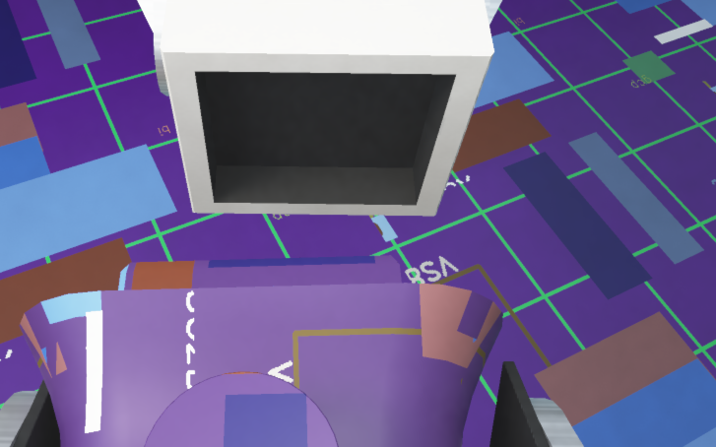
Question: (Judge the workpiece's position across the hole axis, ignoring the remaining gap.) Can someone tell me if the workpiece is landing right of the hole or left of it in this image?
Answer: It's landing left of it.

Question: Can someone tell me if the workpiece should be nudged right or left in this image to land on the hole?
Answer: It should be nudged right.

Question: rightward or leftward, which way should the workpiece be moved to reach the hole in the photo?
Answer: rightward

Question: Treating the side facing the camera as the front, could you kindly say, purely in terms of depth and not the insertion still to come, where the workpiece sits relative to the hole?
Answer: In front of it

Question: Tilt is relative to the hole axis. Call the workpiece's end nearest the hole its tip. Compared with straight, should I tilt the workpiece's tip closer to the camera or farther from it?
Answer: Closer to the camera.

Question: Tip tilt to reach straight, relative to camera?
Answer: 2° toward the camera.

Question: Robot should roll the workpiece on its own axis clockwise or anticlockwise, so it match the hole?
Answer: clockwise

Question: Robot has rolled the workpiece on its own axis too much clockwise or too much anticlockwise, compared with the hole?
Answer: anticlockwise

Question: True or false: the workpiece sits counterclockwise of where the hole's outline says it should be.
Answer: True.
